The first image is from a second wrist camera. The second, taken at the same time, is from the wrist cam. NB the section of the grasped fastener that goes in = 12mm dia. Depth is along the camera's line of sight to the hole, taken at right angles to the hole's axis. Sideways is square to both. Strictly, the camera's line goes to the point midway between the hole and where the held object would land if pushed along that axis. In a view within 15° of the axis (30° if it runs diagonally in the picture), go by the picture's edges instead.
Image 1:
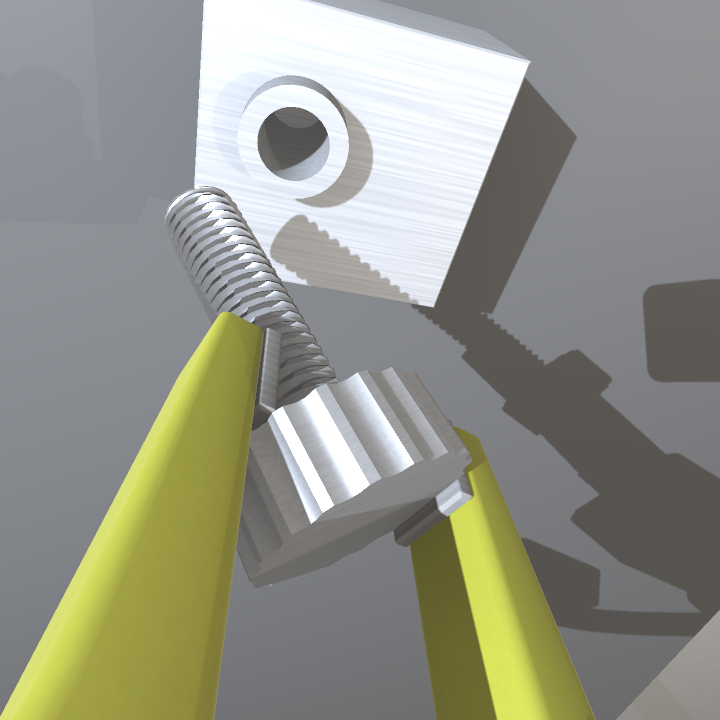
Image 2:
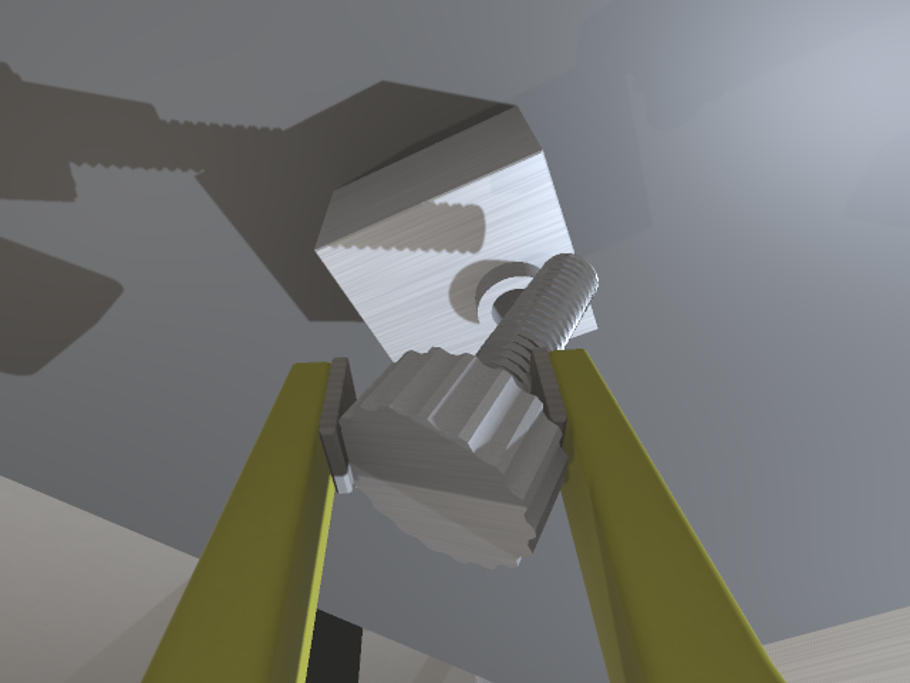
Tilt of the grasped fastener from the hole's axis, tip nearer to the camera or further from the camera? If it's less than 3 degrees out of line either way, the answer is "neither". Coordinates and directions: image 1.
nearer
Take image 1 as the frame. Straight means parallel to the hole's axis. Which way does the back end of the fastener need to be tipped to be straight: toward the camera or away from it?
The back end needs to be tipped toward the camera.
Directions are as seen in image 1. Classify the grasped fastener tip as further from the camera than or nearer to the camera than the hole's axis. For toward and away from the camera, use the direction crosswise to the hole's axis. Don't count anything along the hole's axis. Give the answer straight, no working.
further
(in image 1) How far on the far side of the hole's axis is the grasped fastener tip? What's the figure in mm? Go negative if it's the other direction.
12.4
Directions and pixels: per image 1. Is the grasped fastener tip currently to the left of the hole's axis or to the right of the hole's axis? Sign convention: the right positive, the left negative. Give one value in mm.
-11.7
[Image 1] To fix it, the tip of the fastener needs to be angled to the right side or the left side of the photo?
It needs to be angled to the right side.
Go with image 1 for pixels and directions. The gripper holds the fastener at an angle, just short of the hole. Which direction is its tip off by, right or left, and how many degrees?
Left, 31 degrees
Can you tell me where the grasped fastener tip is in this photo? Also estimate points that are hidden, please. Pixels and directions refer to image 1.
[199, 215]
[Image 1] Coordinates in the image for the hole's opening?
[293, 145]
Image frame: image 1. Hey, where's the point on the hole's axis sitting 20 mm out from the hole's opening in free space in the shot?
[289, 191]
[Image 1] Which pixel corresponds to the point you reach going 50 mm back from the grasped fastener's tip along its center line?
[344, 480]
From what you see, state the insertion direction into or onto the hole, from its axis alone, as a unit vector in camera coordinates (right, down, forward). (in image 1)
[-0.06, -0.64, 0.77]
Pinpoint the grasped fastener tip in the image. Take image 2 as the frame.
[570, 278]
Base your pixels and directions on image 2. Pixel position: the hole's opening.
[517, 310]
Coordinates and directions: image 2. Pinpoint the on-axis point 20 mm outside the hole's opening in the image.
[532, 367]
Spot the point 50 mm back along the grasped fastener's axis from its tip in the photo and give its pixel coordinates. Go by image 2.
[449, 460]
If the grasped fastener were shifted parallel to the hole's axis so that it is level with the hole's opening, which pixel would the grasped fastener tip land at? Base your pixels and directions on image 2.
[558, 252]
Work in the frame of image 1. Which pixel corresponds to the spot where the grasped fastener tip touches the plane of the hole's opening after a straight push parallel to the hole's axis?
[209, 190]
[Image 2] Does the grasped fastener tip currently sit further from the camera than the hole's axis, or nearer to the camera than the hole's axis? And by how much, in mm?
nearer, 11.2 mm
